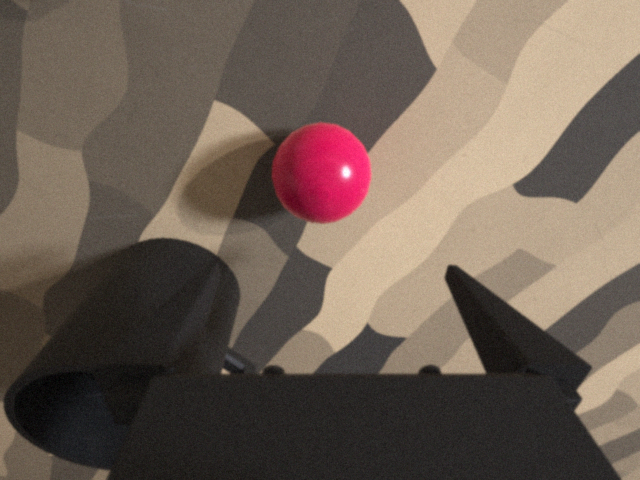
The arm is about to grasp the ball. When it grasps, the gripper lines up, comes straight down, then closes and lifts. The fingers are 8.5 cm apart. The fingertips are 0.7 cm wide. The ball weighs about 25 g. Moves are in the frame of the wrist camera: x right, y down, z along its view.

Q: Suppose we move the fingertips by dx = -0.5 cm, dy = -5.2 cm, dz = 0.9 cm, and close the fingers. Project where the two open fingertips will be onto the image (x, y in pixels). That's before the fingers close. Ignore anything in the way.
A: (213, 136) and (424, 140)

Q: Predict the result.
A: A finger catches its edge, and pushes it aside.
